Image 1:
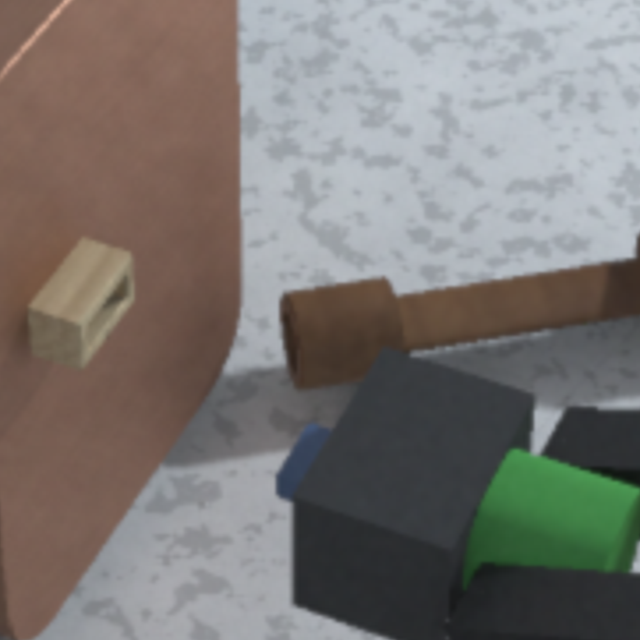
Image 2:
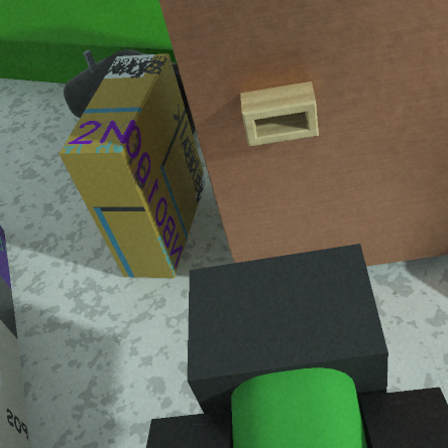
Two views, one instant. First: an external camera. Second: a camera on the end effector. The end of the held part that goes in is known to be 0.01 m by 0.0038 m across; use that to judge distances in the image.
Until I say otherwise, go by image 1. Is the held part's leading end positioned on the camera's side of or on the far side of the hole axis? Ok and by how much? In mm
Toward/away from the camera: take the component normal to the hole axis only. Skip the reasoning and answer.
far side, 5.2 mm

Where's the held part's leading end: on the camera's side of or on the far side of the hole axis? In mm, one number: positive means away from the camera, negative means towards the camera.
5.2

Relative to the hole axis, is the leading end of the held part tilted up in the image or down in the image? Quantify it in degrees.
0°

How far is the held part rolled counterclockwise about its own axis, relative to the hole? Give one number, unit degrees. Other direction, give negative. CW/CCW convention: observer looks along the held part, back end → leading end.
0

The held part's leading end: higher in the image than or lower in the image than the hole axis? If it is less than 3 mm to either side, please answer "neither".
lower

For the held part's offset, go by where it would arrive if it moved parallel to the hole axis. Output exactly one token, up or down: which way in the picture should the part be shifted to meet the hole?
up

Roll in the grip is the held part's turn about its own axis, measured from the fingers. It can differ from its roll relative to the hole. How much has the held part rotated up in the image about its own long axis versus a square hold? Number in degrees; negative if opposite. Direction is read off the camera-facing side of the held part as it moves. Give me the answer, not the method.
-3

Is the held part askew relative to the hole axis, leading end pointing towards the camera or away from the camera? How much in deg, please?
0°
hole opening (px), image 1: (108, 312)
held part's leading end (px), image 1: (291, 459)
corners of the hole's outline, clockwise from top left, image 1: (126, 275), (127, 298), (89, 349), (88, 326)
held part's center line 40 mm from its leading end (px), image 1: (594, 560)
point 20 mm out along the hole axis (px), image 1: (250, 359)
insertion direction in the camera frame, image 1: [-0.91, -0.28, 0.32]
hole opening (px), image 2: (281, 125)
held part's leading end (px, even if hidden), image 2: (278, 267)
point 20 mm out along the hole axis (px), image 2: (290, 192)
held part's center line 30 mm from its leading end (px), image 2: (296, 421)
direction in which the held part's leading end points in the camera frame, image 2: [-0.07, -0.75, 0.65]
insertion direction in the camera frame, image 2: [-0.06, -0.76, 0.65]
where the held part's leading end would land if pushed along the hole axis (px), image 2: (268, 170)
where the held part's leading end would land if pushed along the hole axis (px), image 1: (96, 392)
